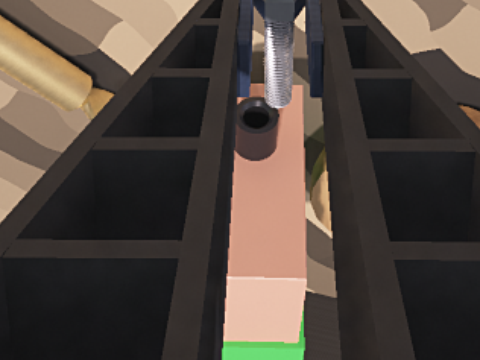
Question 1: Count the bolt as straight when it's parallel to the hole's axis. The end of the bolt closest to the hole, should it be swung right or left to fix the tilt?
It should be swung left.

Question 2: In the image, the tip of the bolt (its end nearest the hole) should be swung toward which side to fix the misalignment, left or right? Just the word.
left

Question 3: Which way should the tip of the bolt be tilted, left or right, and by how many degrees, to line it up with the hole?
Left, 2 degrees

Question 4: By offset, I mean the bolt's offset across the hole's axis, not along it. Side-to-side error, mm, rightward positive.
4.8 mm

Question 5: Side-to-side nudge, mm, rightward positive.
-4.8 mm

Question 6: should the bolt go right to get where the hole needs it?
no

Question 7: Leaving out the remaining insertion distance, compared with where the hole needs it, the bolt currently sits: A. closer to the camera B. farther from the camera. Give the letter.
A
